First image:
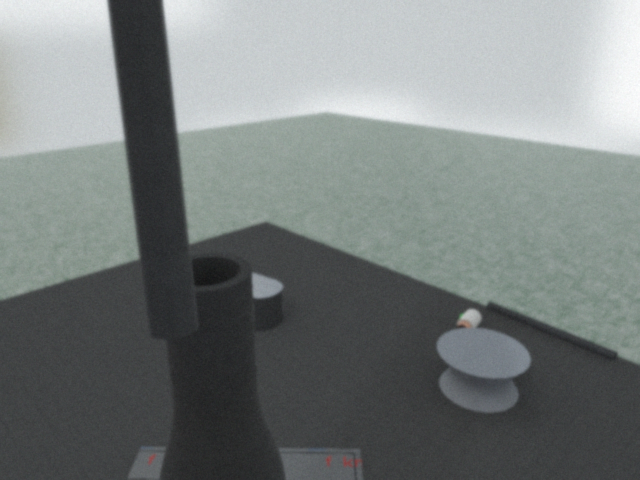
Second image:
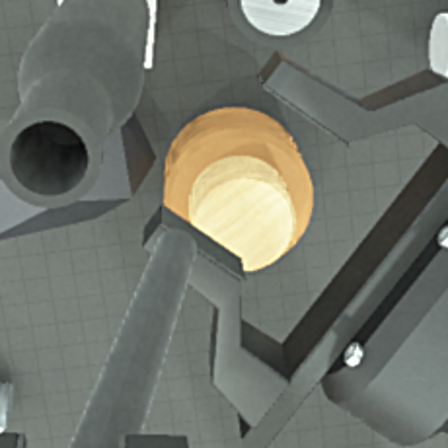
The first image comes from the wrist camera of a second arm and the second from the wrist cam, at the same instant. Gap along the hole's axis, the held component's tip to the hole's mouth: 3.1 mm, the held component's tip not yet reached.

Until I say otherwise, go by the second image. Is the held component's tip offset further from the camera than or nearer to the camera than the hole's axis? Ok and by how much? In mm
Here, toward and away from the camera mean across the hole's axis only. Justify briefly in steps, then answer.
The second image: tip at (176, 248), hole at (49, 158)
The first image: tip at (173, 329), hole at (205, 270)
Let g be the gap along the axis, d the offset away from the second image's camera, and s the offset to the right in the second image
s ≈ 26.8 mm
In the second image it looks 7.1 mm out along the axis: 0.36 g + 0.91 d - 0.21 s = 7.1
In the first image it looks -9.1 mm out along the axis: 0.91 g - 0.1 d - 0.4 s = -9.1
Solving: g = 3.2 mm, d = 12.7 mm
Answer: Further, 12.7 mm
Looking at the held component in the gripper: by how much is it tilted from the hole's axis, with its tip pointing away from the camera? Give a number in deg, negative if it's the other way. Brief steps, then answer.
If it were straight, the held component would be seen about 25° from end-on
It's seen about 24° from end-on
Its rear end leans 25 - 24 = 1° nearer to the camera, so its tip points further from the camera
Answer: 1
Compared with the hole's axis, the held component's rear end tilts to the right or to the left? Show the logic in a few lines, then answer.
Tip at (176, 248)
50 mm back along its center line: (122, 396)
If it were straight, that would be at (179, 414)
The difference has a component of 58.8 px to the left
At about 7.45 px/mm, that's 58.8 / 7.45 = 7.9 mm
Its rear end leans asin(7.9 / 50) = 9° that way, so its tip points to the right
Answer: Left
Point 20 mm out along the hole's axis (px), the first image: (198, 181)
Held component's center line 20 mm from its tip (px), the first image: (159, 208)
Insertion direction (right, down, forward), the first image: [0.01, 0.94, 0.35]
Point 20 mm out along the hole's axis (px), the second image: (32, 199)
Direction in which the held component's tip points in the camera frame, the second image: [0.15, -0.14, 0.98]
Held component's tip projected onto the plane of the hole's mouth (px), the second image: (176, 241)
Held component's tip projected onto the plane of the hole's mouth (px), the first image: (175, 346)
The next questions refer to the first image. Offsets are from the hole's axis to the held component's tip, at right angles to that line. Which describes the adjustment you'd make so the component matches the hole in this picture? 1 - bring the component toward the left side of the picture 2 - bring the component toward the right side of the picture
2
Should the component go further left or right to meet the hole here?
right
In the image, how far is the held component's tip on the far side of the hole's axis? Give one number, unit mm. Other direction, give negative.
-28.8
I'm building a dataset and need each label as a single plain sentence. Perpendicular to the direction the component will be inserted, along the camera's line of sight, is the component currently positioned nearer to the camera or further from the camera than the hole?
It is positioned nearer to the camera.
